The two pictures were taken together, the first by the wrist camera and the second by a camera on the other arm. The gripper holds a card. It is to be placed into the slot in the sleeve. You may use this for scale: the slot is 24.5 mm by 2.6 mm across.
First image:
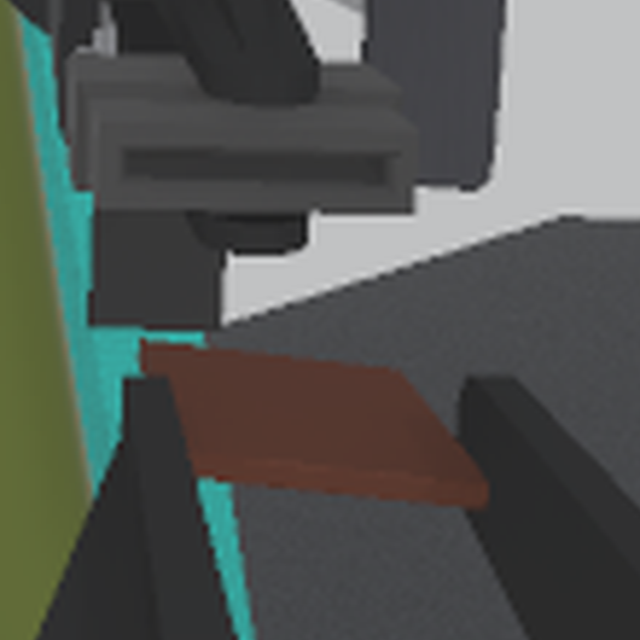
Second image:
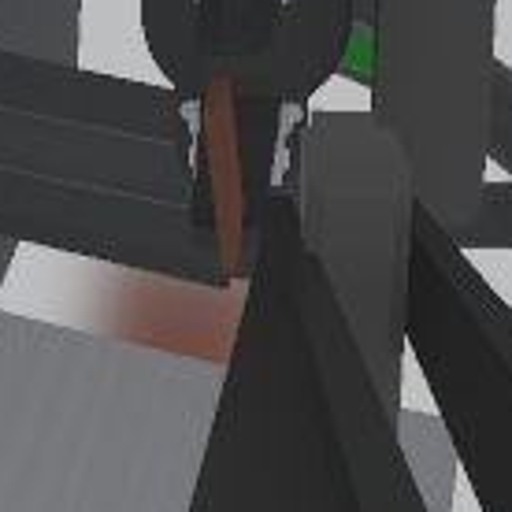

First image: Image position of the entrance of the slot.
[258, 169]
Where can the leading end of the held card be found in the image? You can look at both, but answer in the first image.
[269, 364]
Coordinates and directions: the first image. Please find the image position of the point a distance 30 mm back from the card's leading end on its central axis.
[334, 473]
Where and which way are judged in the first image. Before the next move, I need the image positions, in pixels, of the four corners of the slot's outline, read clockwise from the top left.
[126, 151], [389, 159], [387, 186], [125, 179]
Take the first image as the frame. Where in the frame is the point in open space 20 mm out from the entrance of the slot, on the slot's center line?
[288, 214]
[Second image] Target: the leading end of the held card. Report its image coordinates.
[220, 194]
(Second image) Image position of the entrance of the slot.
[338, 219]
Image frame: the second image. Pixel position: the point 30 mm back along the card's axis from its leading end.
[228, 136]
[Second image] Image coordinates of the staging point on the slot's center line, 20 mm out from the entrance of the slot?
[331, 179]
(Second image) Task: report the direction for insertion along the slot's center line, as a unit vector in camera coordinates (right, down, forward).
[-0.11, 0.27, -0.96]
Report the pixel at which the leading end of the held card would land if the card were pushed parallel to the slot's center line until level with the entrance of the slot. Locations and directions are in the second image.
[217, 213]
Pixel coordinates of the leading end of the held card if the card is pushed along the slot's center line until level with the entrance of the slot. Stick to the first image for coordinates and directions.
[257, 339]
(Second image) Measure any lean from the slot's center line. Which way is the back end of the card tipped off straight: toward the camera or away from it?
The back end is tipped toward the camera.
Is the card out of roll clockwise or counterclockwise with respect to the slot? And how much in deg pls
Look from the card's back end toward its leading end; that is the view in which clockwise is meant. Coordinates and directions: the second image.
clockwise, 6 deg
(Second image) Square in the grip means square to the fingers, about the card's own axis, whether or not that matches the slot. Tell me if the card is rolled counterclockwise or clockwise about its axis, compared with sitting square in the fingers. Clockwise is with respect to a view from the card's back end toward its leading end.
clockwise
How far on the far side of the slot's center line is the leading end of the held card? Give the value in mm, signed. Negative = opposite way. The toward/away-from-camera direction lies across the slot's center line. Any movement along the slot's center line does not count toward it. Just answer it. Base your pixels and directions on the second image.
-1
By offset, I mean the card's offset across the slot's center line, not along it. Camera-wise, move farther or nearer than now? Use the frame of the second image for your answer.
Farther
